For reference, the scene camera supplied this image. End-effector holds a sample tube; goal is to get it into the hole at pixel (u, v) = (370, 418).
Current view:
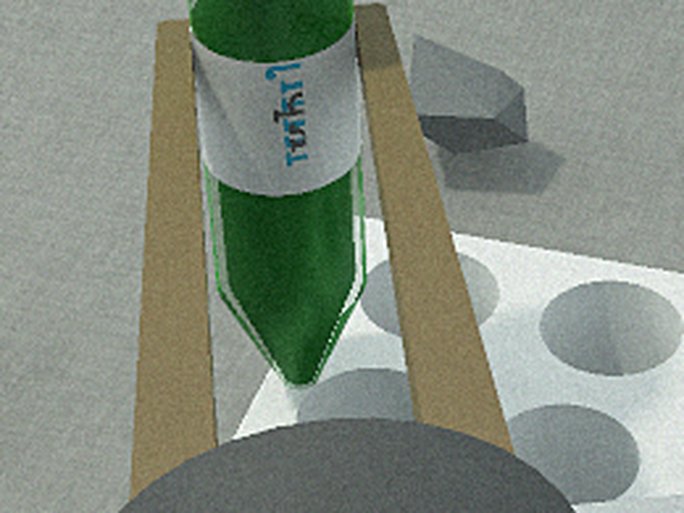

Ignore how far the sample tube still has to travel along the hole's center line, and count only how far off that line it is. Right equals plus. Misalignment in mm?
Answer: -12.8 mm
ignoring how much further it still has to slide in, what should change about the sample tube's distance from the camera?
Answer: make it closer
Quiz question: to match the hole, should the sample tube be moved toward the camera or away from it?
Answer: Toward it
